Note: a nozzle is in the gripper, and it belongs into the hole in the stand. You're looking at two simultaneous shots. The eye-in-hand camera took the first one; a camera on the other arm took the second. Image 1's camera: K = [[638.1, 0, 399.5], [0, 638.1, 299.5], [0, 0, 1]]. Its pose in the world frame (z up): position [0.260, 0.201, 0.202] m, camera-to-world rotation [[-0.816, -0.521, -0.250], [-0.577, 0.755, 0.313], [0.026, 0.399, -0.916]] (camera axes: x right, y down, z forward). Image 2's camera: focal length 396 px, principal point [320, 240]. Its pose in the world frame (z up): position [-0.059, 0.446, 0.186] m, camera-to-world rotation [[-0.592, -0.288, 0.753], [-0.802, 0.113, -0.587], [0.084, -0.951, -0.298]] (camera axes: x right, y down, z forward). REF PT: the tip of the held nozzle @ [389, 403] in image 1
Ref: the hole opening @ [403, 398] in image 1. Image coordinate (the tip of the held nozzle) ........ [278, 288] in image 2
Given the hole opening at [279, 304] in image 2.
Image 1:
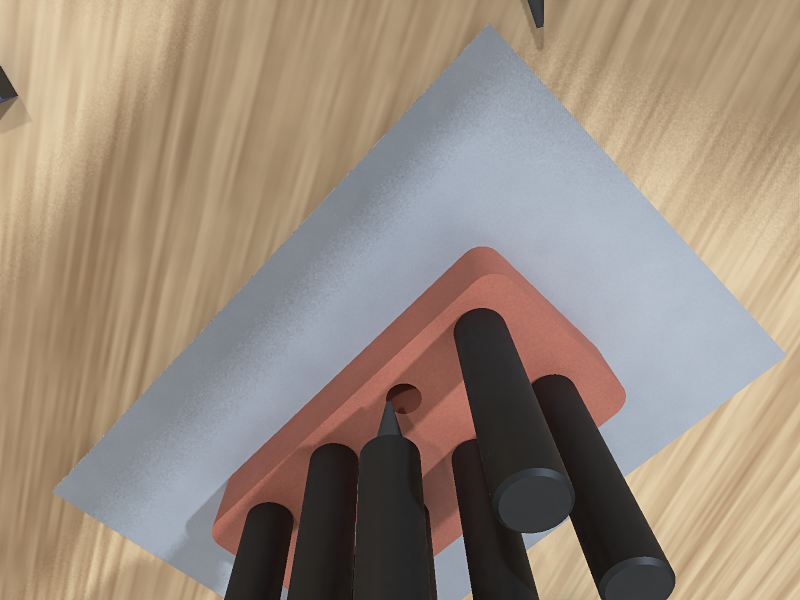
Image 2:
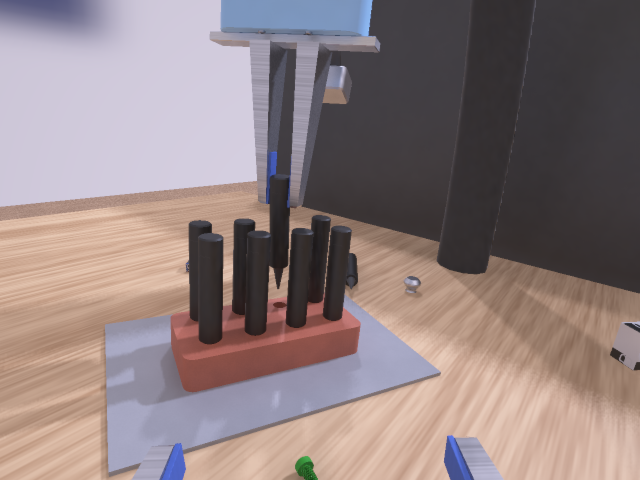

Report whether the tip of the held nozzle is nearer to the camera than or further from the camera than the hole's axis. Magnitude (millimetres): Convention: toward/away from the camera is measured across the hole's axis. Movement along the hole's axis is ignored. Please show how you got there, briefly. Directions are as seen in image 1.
Image 1: leading end at [389, 403], hole at [403, 398]
Image 2: leading end at [278, 288], hole at [279, 304]
Let g be the gap along the axis, d the offset away from image 1's camera, and s the offset to the right in image 1
s ≈ -4.5 mm
In image 1 it looks 1.2 mm out along the axis: 0.54 g + 0.84 d + 0.02 s = 1.2
In image 2 it looks 13.4 mm out along the axis: 0.89 g - 0.43 d - 0.16 s = 13.4
Solving: g = 11.4 mm, d = -5.8 mm
Final answer: 5.8 mm nearer
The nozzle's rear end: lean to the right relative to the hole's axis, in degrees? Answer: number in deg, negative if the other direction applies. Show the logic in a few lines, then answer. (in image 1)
Leading end at [389, 403]
50 mm back along its center line: [391, 543]
If it were straight, that would be at [391, 529]
The difference has a component of 0.7 px to the left
At about 4.57 px/mm, that's 0.7 / 4.57 = 0.2 mm
Its rear end leans asin(0.2 / 50) = 0° that way
Final answer: 0
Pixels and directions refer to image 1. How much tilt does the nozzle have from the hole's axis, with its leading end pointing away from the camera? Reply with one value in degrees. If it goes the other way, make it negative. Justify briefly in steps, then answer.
If it were straight, the nozzle would be seen about 33° from end-on
It's seen about 38° from end-on
Its rear end leans 38 - 33 = 5° further from the camera, so its leading end points nearer to the camera
Final answer: -5
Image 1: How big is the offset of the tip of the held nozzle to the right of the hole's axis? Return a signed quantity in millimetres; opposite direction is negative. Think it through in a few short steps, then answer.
Leading end at [389, 403], hole at [403, 398]
Gap along the axis ≈ 11.5 mm
Pushed straight in, it lands at [388, 383]
Its miss has a component of 14.6 px to the left
Scale that way ≈ 3.25 px/mm
Offset = 14.6 / 3.25 = 4.5 mm
Final answer: -4.5
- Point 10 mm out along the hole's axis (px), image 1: [404, 417]
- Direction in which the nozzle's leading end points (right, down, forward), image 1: [-0.03, -0.47, 0.88]
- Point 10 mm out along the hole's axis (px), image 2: [280, 294]
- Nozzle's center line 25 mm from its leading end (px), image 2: [278, 261]
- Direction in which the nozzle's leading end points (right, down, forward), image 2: [-0.06, 0.93, 0.37]
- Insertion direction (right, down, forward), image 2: [-0.08, 0.95, 0.30]
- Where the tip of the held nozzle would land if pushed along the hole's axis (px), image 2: [277, 301]
